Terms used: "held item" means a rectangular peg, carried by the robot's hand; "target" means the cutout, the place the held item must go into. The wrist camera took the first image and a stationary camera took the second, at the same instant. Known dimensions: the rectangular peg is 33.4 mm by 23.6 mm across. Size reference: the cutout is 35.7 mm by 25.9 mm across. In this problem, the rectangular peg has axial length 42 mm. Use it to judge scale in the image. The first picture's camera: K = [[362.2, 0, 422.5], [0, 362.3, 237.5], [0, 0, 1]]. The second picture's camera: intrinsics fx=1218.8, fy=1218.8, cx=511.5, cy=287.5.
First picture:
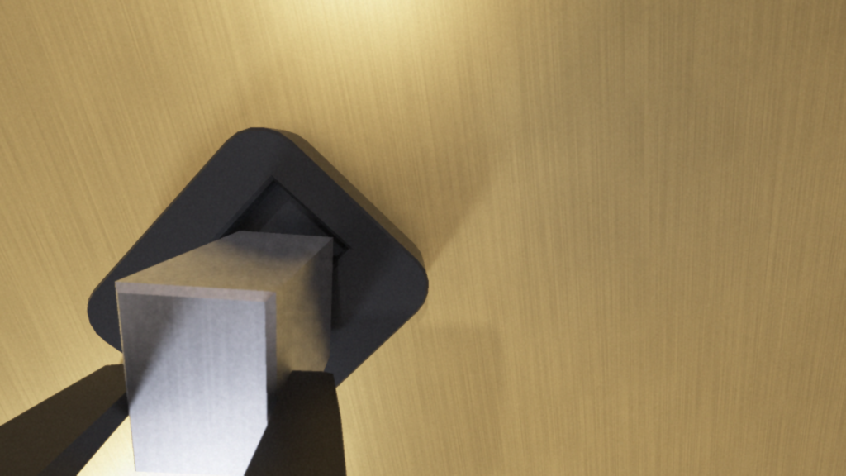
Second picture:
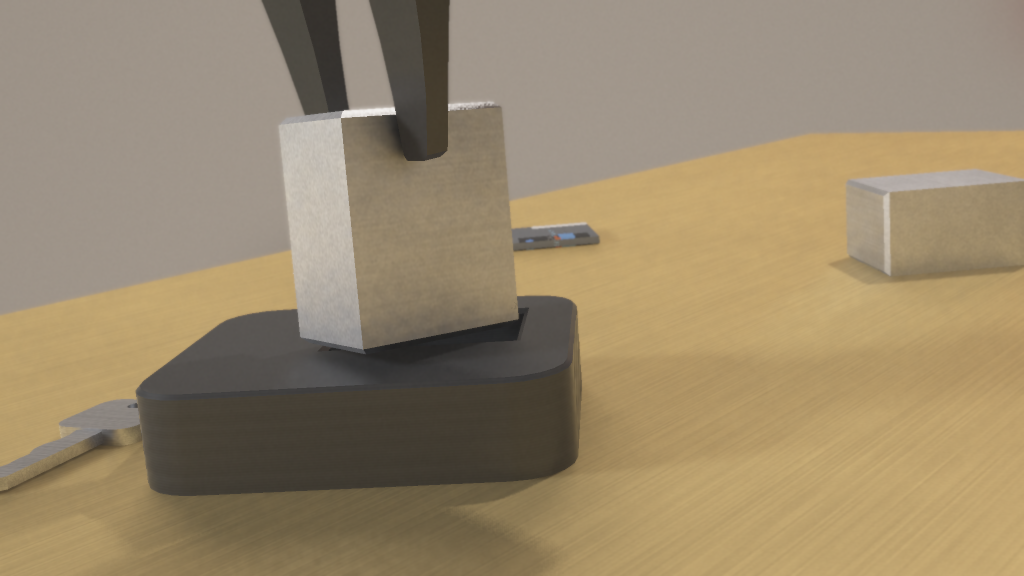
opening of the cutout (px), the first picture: [266, 263]
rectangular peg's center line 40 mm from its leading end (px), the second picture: [390, 119]
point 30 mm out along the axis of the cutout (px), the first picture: [210, 314]
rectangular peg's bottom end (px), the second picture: [410, 334]

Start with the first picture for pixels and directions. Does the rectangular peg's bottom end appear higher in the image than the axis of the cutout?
no

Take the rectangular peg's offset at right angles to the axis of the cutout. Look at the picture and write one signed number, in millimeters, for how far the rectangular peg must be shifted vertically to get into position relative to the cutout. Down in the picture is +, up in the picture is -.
-8.4 mm
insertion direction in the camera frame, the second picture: [0.07, 0.98, 0.19]
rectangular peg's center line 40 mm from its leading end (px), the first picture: [203, 384]
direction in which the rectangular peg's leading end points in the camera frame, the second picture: [0.08, 0.99, 0.13]
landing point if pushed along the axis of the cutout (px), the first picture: [289, 292]

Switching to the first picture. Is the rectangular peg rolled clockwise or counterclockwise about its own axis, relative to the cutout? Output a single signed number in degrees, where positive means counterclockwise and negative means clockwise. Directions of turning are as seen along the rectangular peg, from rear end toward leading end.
41

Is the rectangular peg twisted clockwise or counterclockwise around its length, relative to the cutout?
counterclockwise

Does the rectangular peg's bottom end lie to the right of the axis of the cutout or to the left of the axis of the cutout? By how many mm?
right, 5.4 mm

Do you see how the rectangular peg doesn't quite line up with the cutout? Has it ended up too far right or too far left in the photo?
It's ended up too far right.
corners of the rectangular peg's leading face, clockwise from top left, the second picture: [309, 342], [447, 317], [510, 325], [366, 354]

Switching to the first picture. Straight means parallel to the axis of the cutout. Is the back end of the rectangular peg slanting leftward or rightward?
It slants leftward.

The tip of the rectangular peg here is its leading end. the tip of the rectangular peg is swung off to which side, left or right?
right
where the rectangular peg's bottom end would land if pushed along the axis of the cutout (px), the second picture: [410, 341]
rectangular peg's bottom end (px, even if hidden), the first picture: [288, 294]

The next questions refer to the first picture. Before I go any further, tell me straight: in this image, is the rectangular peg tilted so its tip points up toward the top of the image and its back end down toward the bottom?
No
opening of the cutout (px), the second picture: [428, 328]
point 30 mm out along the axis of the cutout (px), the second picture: [414, 175]

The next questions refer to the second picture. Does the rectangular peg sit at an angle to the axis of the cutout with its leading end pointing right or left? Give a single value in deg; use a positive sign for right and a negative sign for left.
0
